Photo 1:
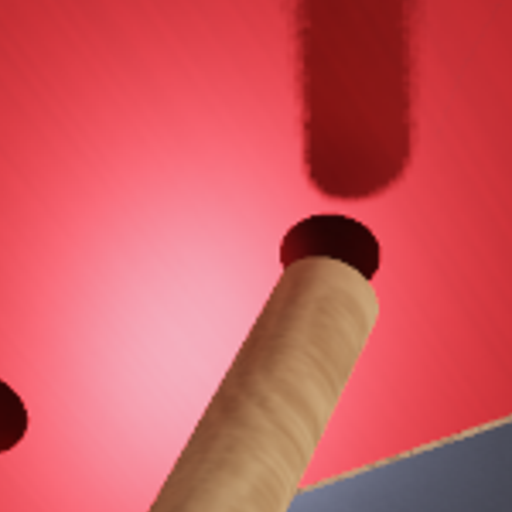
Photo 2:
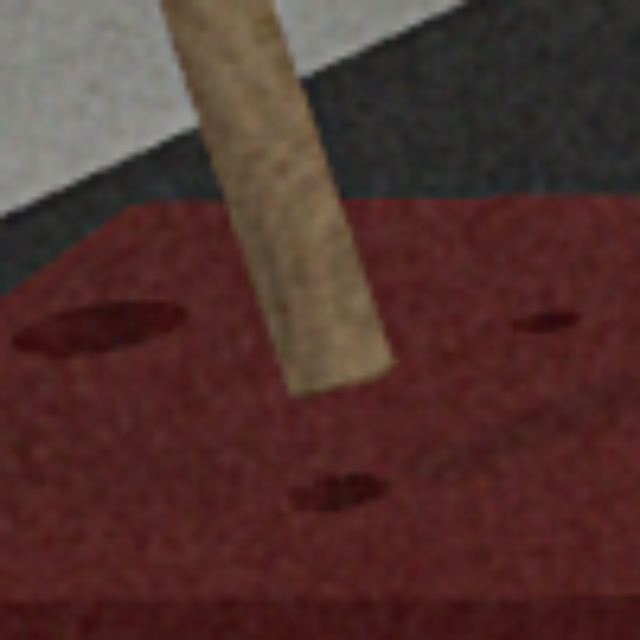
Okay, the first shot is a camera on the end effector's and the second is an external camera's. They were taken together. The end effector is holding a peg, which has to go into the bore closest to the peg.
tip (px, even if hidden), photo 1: (329, 295)
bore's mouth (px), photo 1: (329, 255)
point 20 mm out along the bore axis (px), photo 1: (310, 432)
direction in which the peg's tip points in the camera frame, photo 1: [0.42, -0.62, 0.66]
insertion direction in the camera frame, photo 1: [0.20, -0.65, 0.74]
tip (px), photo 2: (344, 385)
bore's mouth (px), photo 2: (338, 493)
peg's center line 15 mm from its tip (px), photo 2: (276, 181)
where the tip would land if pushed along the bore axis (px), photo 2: (363, 486)
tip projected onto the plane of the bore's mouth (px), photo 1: (335, 235)
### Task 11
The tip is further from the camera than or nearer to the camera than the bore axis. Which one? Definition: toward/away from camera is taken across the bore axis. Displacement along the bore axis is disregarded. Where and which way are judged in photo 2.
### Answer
further
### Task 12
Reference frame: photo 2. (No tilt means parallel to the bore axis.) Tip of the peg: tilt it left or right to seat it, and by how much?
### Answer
Left by 8°
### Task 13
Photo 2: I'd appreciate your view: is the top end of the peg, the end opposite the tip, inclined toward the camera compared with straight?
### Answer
No
